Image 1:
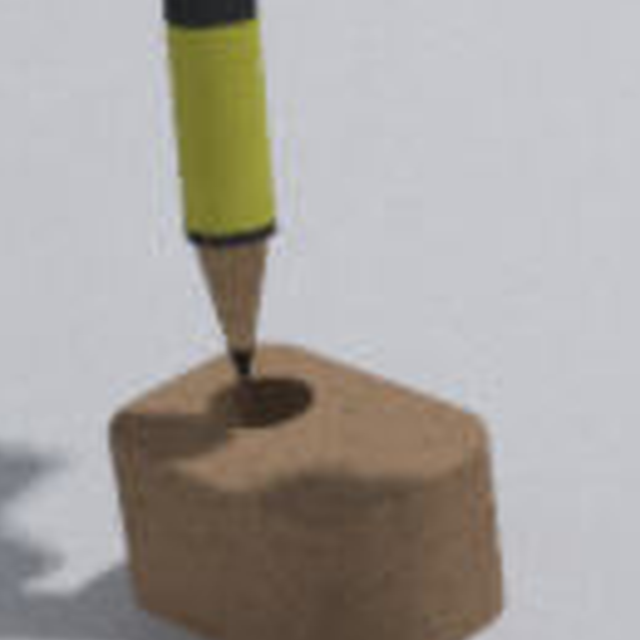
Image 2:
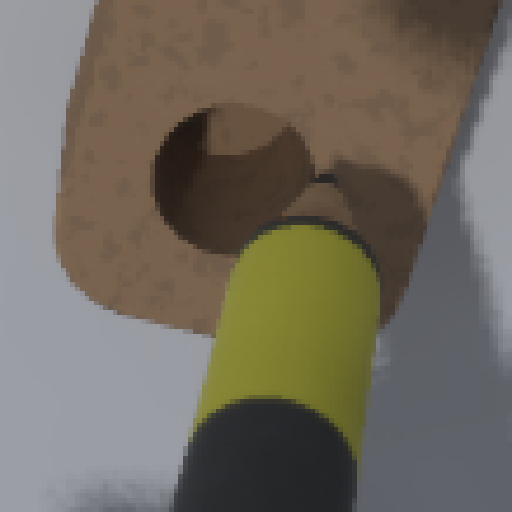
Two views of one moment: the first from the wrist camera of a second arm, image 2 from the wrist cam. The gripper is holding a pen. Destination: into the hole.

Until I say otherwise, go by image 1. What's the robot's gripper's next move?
Tilt the pen's back end 2.7° left and 8.3° closer to the camera, pivoting on its leading end. Move the pen 1.5 mm right and 7.4 mm farther from the camera. Then guide it straight in.
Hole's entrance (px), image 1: (260, 402)
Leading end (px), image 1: (244, 382)
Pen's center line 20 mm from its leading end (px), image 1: (229, 213)
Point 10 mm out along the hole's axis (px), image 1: (250, 326)
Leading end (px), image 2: (327, 176)
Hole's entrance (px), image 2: (233, 180)
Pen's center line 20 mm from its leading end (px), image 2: (303, 299)
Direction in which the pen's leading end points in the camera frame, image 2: [0.14, -0.37, 0.92]
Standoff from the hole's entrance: 6.7 mm
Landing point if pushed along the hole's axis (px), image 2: (321, 144)
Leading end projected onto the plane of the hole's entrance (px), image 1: (251, 434)
